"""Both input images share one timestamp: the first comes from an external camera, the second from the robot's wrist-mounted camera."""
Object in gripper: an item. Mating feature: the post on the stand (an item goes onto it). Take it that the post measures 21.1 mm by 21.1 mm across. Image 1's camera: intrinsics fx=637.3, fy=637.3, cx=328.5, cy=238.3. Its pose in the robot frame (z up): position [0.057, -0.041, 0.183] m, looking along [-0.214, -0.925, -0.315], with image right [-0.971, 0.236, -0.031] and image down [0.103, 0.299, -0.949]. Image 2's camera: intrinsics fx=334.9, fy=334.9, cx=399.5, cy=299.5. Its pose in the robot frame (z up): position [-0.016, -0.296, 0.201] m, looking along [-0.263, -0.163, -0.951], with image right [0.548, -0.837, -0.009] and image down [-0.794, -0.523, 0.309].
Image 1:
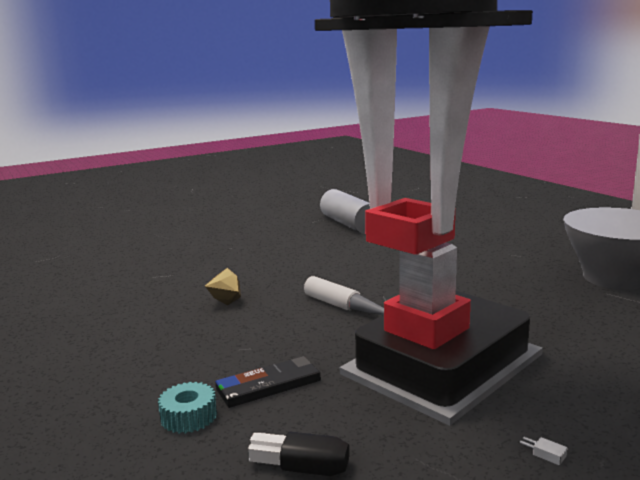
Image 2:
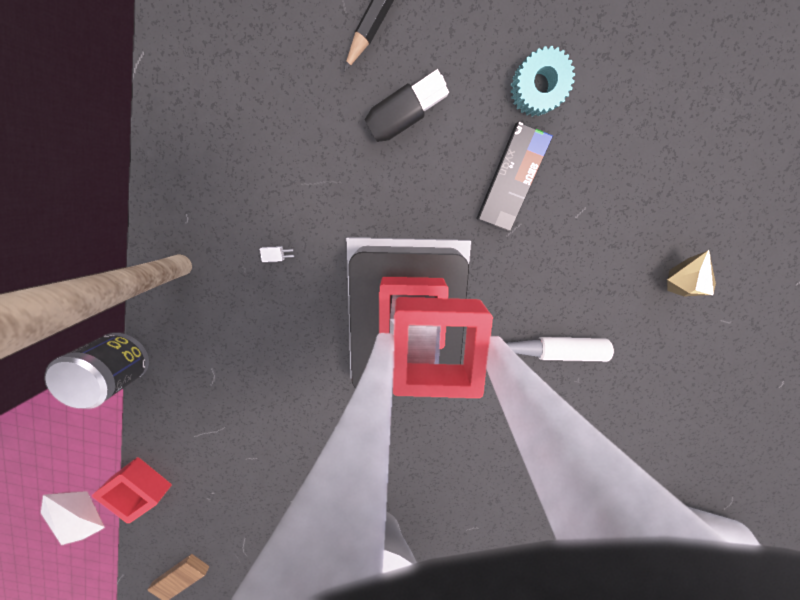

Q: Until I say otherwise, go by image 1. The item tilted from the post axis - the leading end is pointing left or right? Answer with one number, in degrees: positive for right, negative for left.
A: 0.0
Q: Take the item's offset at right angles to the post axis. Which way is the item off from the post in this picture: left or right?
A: left
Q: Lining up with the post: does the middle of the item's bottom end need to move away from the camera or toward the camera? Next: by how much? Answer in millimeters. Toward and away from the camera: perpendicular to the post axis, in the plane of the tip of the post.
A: toward, 1 mm
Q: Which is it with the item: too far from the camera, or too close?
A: Too far from the camera, 1 mm.
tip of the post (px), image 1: (428, 244)
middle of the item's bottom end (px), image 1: (410, 239)
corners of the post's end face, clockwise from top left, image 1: (405, 245), (424, 237), (451, 244), (432, 252)
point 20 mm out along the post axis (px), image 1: (429, 207)
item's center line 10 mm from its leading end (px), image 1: (410, 221)
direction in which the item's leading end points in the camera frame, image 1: [0.03, 0.95, 0.31]
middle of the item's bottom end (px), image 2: (436, 337)
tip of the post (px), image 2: (415, 345)
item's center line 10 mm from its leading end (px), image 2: (438, 348)
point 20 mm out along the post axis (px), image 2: (417, 369)
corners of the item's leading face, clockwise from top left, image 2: (395, 296), (482, 299), (473, 375), (393, 373)
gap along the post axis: 2 mm
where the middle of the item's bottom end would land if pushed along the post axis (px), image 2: (435, 335)
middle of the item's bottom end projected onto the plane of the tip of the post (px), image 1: (410, 243)
